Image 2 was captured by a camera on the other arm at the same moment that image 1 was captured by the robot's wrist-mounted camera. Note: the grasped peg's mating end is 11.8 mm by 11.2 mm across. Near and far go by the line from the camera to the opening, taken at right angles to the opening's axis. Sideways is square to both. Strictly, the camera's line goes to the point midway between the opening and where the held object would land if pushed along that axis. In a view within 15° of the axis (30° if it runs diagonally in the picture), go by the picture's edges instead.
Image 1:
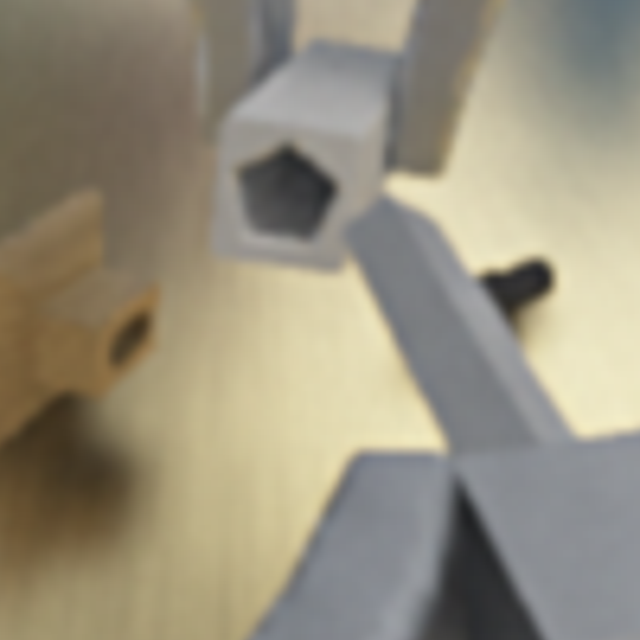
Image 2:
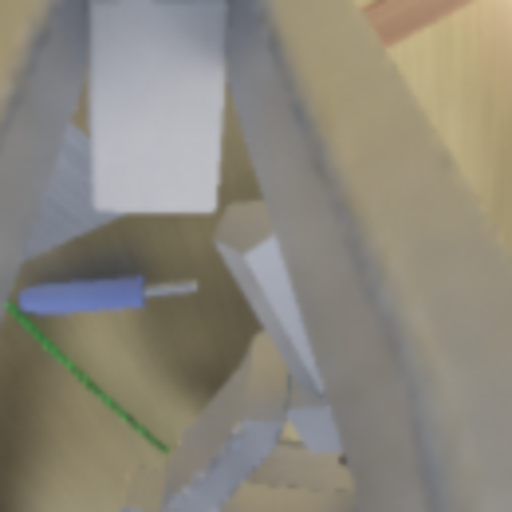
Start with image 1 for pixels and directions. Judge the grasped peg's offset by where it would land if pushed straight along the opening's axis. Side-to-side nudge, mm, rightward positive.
-13.9 mm
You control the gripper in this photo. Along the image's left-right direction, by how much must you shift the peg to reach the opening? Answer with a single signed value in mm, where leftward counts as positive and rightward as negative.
+13.9 mm
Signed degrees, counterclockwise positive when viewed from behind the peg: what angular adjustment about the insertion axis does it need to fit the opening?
-9.6
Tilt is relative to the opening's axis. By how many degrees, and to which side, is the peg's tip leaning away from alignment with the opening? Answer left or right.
21.3 degrees, left
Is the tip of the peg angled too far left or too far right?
Too far left
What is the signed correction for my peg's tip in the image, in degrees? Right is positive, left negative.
21.3°
